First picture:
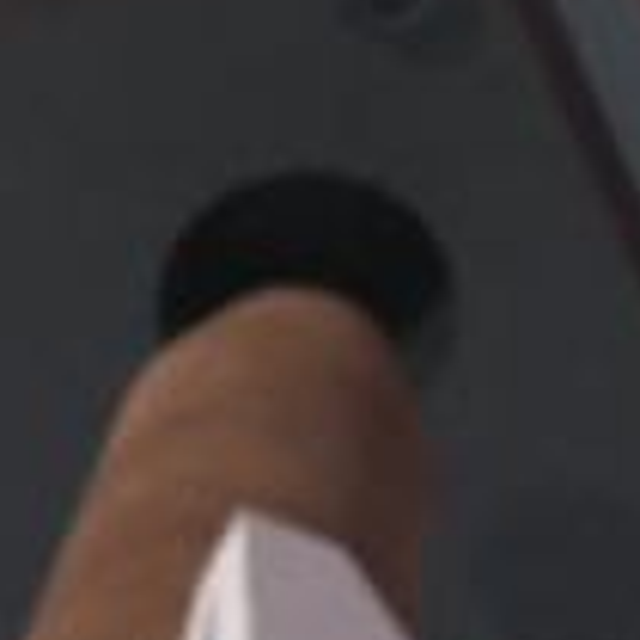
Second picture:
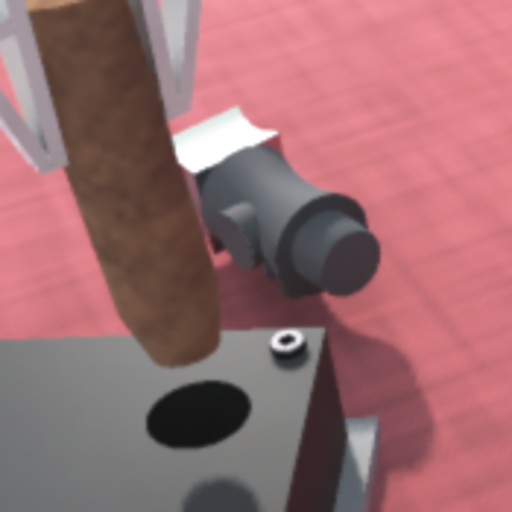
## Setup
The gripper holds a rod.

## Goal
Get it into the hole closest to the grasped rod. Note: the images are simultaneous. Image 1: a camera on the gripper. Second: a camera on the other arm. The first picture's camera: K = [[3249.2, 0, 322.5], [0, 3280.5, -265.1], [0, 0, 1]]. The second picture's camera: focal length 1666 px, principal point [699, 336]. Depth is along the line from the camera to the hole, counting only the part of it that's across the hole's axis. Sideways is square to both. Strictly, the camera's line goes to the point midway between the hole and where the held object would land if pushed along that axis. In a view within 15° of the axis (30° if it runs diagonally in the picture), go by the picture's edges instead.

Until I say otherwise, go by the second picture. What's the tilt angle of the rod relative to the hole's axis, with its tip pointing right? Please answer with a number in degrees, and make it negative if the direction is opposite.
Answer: 3

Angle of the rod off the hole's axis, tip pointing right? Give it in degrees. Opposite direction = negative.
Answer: 3

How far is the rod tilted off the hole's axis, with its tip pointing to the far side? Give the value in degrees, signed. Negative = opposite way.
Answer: -7

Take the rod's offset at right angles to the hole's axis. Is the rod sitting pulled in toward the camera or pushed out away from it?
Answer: Pushed out away from the camera, 1.6 mm.
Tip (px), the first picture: [297, 388]
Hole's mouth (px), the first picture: [307, 311]
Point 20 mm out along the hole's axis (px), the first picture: [306, 489]
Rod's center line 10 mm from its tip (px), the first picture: [272, 473]
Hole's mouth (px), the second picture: [198, 414]
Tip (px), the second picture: [186, 348]
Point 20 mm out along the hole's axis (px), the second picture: [171, 319]
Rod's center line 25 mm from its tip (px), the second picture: [139, 213]
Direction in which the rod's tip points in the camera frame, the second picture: [0.11, 0.82, 0.56]
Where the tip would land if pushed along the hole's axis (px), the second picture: [202, 407]
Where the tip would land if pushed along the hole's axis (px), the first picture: [299, 282]
